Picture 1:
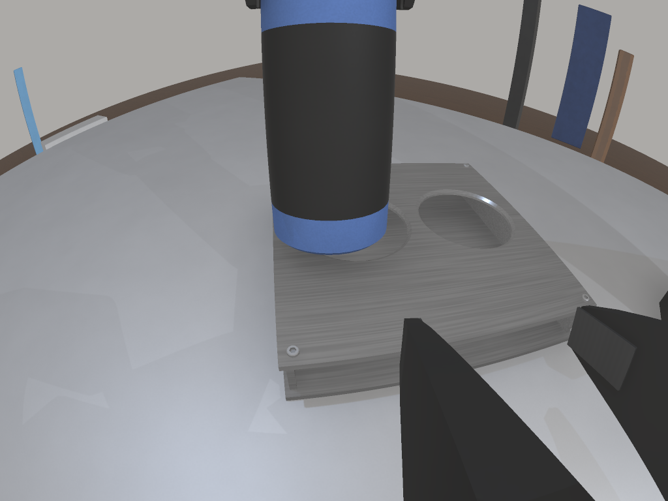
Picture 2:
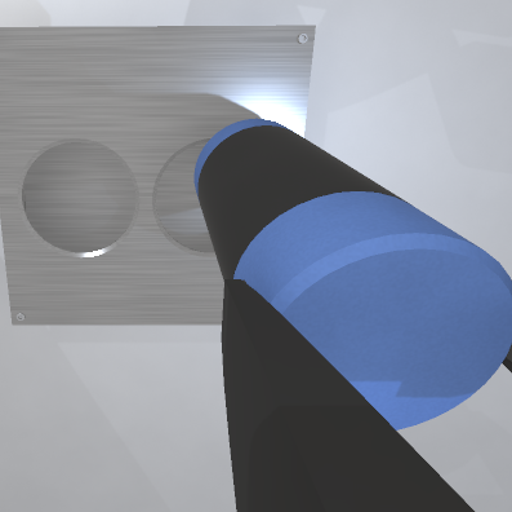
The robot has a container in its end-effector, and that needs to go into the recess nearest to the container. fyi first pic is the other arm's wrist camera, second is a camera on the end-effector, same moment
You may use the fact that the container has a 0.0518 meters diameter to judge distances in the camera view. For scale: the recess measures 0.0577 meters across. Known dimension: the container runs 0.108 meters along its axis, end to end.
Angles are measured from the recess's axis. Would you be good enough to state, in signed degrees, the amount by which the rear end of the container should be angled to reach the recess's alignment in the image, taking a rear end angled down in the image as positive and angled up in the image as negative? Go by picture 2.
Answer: -8°
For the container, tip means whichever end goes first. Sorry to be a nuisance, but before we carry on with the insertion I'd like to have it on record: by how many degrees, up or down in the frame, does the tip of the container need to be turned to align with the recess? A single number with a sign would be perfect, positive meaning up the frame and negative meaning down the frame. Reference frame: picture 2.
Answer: -8°
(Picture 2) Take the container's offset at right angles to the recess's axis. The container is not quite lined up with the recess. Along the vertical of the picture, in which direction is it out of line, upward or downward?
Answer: Upward
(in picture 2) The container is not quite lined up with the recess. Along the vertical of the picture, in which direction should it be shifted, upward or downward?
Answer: Downward
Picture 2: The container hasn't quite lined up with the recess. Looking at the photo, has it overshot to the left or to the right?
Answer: It has overshot to the right.
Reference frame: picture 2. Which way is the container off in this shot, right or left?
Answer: It's off to the right.
